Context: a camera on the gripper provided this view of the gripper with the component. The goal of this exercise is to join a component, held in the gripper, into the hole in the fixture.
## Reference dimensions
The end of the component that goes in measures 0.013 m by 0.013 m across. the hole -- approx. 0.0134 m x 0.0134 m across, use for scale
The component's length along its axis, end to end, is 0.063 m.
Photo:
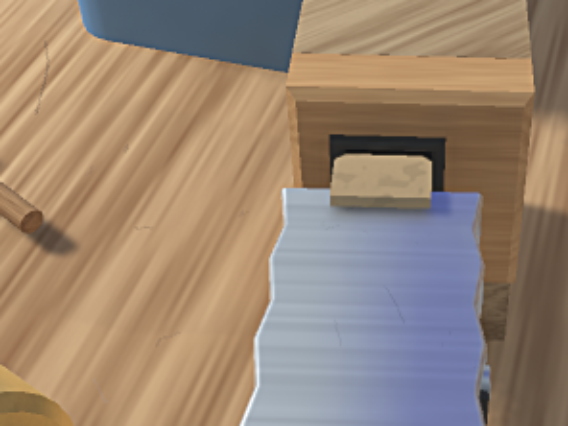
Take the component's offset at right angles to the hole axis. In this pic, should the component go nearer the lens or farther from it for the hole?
Farther
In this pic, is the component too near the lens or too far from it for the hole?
Too near
